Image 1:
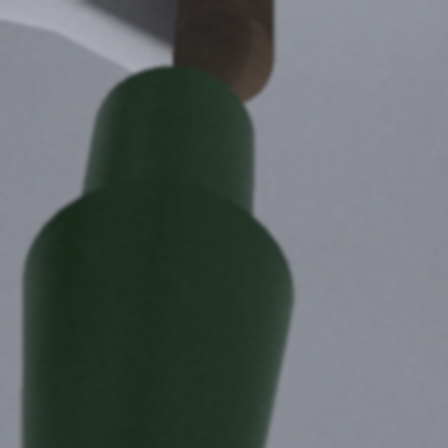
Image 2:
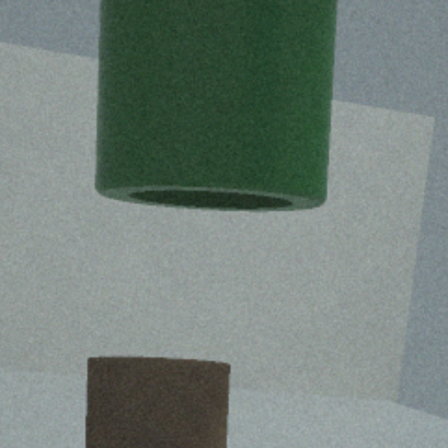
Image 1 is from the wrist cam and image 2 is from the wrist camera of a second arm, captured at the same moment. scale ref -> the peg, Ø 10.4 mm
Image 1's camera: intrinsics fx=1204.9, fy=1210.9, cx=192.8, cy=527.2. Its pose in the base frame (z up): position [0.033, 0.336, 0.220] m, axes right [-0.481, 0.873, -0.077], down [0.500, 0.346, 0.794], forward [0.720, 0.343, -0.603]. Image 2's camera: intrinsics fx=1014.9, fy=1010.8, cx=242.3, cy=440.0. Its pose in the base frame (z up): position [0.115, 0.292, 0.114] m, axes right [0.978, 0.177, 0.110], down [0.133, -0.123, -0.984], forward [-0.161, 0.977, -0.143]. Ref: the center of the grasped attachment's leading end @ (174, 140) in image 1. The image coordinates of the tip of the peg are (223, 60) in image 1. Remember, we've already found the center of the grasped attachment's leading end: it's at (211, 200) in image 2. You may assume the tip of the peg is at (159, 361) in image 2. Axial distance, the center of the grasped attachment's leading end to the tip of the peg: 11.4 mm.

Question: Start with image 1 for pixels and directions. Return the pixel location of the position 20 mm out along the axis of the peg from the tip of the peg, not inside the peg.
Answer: (216, 173)

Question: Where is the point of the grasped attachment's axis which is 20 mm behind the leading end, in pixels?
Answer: (161, 269)

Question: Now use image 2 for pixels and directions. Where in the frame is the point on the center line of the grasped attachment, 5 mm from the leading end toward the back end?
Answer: (214, 124)

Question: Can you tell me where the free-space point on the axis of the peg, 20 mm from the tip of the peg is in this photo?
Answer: (169, 78)

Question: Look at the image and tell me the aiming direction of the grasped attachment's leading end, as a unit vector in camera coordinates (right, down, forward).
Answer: [-0.05, 0.99, 0.13]

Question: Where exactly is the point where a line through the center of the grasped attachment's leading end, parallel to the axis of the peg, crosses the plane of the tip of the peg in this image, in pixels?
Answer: (204, 366)

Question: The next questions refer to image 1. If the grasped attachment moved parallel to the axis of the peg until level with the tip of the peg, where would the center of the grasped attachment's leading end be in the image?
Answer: (180, 78)

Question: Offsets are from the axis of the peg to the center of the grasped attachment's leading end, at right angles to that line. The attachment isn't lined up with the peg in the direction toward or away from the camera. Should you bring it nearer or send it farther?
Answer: Nearer

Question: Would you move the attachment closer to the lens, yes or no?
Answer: Yes

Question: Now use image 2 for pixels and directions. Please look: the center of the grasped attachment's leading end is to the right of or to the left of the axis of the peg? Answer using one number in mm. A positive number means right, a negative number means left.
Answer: 3.2

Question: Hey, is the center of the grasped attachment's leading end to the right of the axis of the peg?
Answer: Yes
